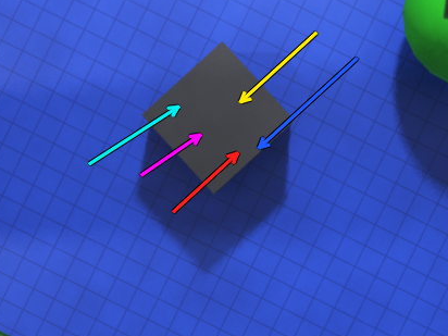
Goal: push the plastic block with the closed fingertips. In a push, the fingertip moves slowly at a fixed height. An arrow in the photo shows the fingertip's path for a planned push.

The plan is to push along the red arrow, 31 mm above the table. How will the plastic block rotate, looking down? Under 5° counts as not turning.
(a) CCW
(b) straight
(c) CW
a
